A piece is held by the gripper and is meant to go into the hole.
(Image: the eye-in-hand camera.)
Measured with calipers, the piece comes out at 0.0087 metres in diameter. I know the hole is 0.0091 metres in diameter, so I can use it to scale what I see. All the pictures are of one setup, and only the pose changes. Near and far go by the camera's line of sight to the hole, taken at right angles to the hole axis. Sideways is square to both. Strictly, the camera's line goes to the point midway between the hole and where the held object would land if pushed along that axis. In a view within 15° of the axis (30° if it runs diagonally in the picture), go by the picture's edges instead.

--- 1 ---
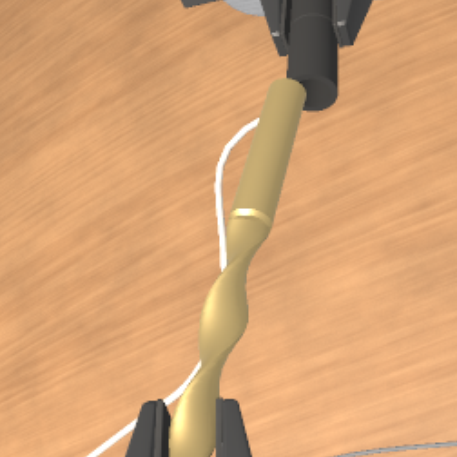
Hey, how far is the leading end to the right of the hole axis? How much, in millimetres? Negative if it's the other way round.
-5.4
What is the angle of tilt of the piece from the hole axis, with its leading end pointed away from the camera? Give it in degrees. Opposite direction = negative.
1
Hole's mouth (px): (311,93)
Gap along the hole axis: 2.2 mm

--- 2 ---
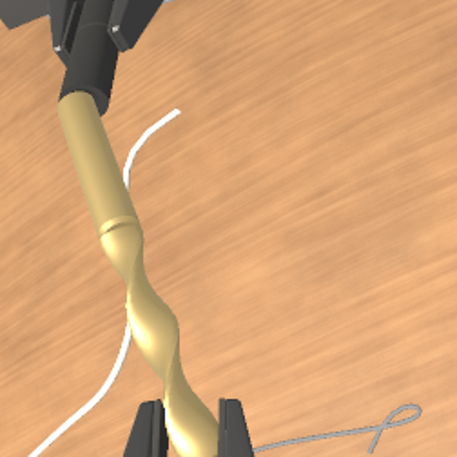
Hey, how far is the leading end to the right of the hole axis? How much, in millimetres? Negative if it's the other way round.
-2.0
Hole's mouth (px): (83,103)
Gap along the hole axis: 5.3 mm

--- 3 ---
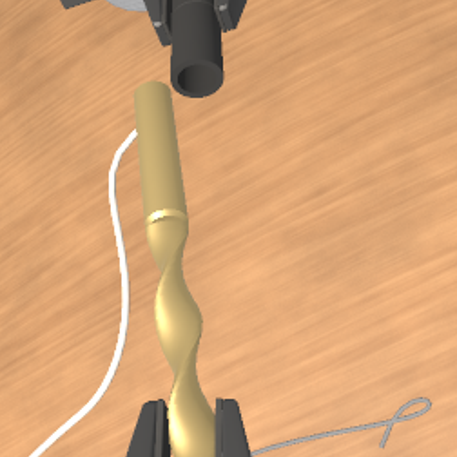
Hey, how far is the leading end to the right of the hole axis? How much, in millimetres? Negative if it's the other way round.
-10.3
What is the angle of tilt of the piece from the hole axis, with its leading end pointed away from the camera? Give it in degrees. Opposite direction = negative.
1
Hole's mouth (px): (197,79)
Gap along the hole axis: 1.5 mm

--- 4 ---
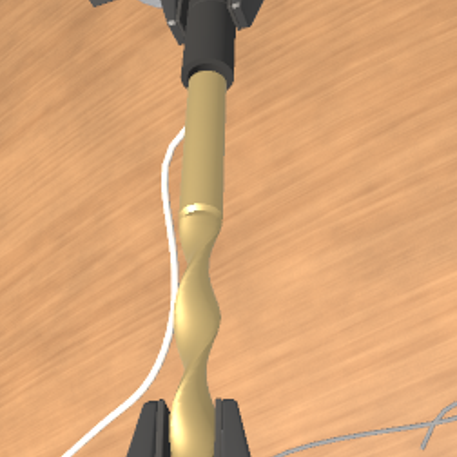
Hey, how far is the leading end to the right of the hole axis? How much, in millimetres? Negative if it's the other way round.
0.1
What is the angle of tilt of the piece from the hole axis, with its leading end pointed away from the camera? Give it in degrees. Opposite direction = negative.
0
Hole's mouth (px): (207,77)
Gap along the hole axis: 1.4 mm

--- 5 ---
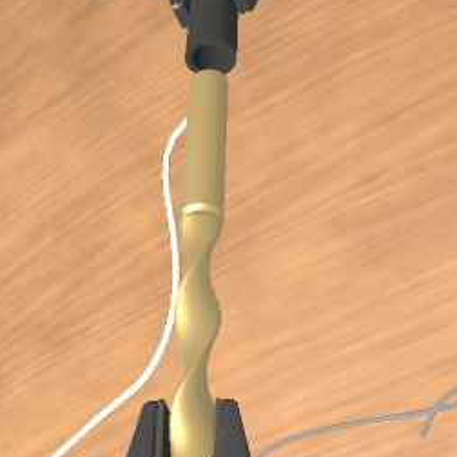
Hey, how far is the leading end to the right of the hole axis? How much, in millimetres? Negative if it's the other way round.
0.0
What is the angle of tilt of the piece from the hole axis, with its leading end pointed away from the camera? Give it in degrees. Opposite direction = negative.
0
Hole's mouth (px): (210,58)
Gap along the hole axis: 8.1 mm

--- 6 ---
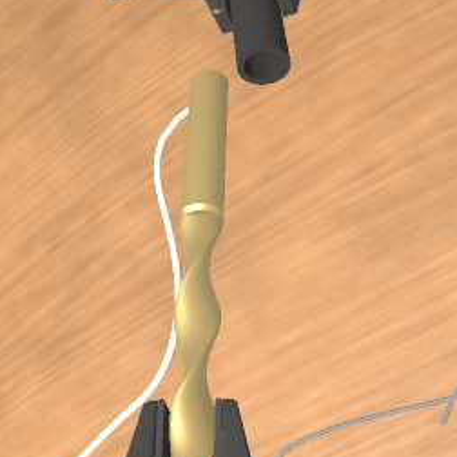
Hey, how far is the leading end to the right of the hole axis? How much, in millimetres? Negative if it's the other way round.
-12.6
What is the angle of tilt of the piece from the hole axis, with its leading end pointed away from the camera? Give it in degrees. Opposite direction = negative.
1
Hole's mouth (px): (263,65)
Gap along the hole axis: 0.9 mm

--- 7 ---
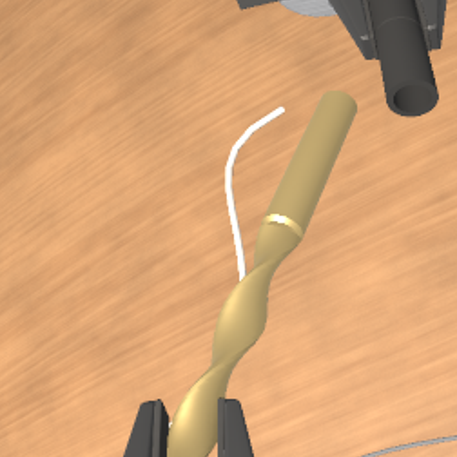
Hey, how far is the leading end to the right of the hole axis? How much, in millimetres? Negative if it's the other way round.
-16.6
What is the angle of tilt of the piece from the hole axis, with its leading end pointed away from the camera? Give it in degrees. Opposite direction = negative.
7
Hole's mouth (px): (412,98)
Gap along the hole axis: 1.8 mm
